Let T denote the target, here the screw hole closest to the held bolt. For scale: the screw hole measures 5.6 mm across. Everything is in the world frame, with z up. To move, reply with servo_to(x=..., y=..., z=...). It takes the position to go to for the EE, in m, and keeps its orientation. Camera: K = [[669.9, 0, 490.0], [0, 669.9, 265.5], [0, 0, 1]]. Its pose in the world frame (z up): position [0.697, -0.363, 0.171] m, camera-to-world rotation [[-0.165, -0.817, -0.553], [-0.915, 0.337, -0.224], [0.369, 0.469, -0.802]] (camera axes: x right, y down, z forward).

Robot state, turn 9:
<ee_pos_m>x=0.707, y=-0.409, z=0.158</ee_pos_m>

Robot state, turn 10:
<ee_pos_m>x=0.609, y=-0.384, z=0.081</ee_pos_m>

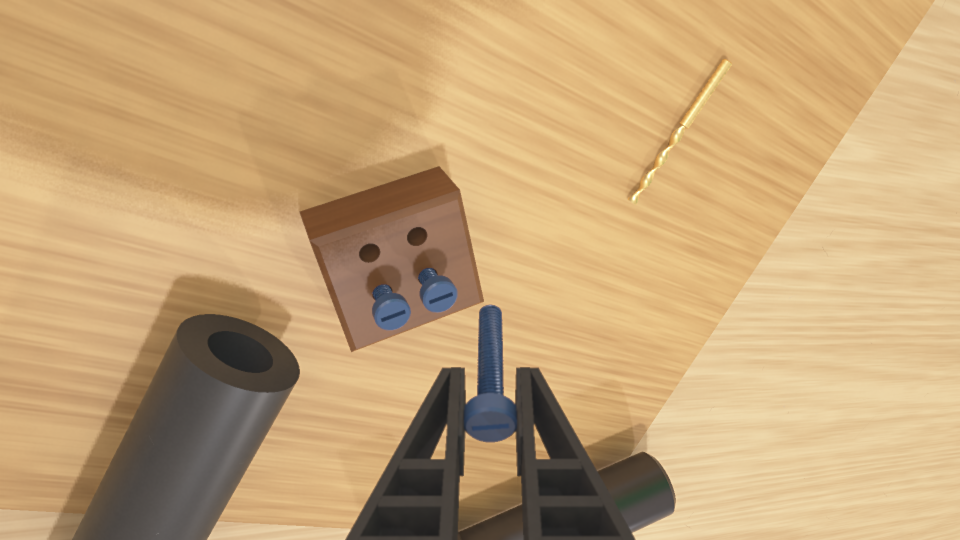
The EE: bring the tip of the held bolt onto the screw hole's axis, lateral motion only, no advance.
servo_to(x=0.607, y=-0.380, z=0.081)
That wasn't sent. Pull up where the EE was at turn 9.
x=0.707, y=-0.409, z=0.158
